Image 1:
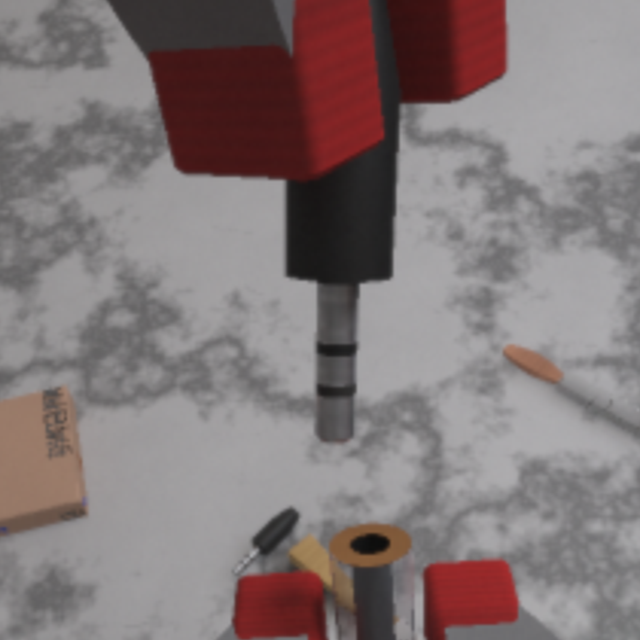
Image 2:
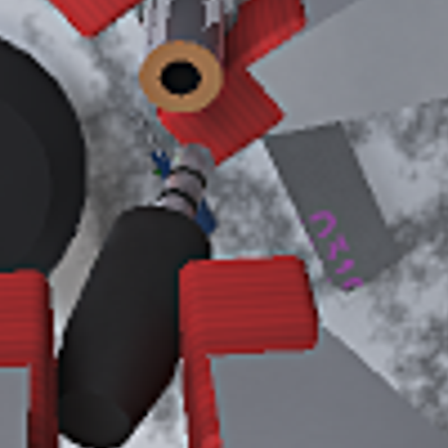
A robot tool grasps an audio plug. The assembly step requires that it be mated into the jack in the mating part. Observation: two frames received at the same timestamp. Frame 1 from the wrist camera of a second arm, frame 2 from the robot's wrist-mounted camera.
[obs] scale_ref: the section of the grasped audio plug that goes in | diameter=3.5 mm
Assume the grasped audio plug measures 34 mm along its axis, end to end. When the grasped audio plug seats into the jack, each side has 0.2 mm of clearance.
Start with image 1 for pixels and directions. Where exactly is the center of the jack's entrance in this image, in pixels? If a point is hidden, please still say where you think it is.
[370, 544]
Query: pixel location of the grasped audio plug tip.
[334, 440]
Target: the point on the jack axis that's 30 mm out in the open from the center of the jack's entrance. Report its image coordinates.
[348, 216]
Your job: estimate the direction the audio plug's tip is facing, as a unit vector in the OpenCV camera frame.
[-0.02, 0.92, 0.39]
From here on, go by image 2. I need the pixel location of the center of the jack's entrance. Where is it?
[180, 77]
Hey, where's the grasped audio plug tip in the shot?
[196, 157]
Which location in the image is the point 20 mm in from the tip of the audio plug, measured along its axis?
[141, 294]
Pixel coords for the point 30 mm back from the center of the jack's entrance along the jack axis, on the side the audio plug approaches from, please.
[161, 269]
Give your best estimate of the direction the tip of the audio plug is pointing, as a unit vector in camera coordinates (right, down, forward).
[0.31, -0.57, 0.76]
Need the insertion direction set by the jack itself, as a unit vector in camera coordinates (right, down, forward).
[0.14, -0.58, 0.80]
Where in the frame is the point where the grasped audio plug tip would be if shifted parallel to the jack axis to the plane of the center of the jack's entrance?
[201, 93]
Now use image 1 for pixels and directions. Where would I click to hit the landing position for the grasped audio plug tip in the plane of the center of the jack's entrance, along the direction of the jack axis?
[343, 549]
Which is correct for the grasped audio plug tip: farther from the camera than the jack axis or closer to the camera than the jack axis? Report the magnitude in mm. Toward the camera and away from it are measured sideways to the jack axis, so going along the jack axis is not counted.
0.5 mm closer
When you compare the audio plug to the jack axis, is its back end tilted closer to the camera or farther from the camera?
Farther
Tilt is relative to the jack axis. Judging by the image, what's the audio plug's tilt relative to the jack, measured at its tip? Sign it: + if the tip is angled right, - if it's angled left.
-6°
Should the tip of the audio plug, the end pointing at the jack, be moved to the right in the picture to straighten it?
Yes
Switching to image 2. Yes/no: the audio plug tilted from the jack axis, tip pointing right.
Yes
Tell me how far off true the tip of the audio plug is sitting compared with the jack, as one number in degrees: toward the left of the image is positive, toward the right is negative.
-10°
